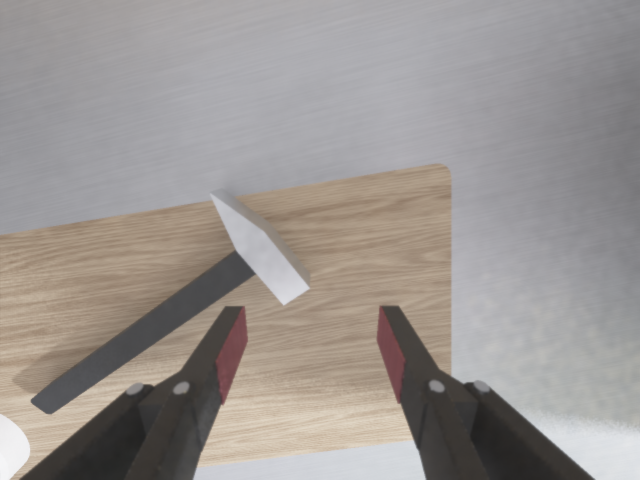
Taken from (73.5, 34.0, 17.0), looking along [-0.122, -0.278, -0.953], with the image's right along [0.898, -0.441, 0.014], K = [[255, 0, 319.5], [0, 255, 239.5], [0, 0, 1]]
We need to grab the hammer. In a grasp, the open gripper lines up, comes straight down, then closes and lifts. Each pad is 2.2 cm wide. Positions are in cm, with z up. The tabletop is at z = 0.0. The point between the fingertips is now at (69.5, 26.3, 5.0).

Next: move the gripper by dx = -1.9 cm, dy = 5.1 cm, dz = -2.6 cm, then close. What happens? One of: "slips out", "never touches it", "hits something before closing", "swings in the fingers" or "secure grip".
never touches it

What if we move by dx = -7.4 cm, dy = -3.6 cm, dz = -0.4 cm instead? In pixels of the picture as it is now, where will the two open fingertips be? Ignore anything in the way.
(177, 407) and (291, 406)

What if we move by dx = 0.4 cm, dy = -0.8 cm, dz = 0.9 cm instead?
(257, 343) and (395, 342)

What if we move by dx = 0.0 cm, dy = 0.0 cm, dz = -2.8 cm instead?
(257, 297) and (368, 297)

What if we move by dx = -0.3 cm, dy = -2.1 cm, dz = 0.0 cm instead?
(261, 353) and (386, 353)

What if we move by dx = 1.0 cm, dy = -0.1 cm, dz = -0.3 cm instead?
(264, 314) and (394, 314)

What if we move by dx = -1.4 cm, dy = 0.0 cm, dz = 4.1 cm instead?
(188, 400) and (368, 399)
